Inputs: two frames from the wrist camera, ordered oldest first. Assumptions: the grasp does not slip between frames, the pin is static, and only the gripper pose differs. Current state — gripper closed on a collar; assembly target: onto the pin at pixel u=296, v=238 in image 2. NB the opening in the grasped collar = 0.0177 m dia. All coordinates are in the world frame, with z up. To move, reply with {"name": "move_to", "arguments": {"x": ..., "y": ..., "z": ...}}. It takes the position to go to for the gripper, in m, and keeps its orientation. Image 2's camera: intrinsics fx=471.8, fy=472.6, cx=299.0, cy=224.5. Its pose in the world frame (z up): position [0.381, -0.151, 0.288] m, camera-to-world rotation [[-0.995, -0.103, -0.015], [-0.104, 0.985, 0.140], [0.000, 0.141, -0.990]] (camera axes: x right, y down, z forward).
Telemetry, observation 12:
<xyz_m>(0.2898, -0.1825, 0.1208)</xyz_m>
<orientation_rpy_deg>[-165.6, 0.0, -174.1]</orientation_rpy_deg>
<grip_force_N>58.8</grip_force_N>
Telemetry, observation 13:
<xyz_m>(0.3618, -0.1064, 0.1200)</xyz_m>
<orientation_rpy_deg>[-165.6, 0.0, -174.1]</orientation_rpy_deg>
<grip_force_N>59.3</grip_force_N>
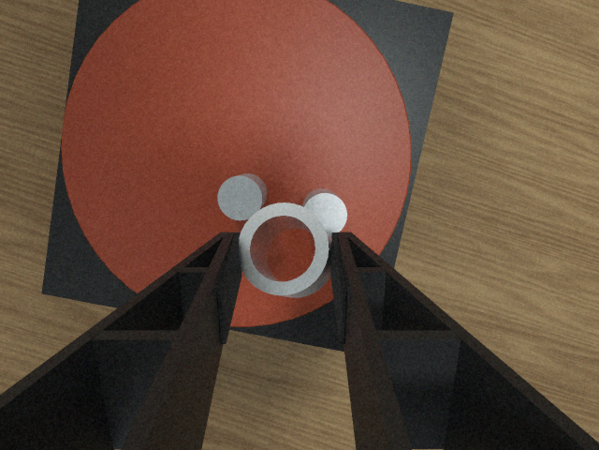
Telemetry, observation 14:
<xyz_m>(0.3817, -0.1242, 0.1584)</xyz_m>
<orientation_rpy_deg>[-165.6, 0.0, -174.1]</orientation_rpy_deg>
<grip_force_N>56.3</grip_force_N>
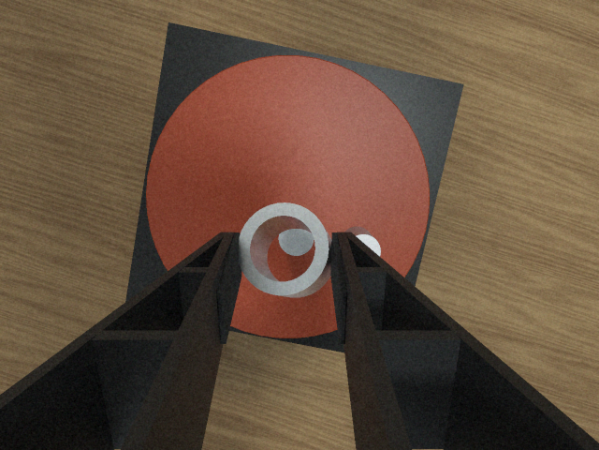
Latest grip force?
56.3 N

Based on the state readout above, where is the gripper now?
(0.3817, -0.1242, 0.1584)
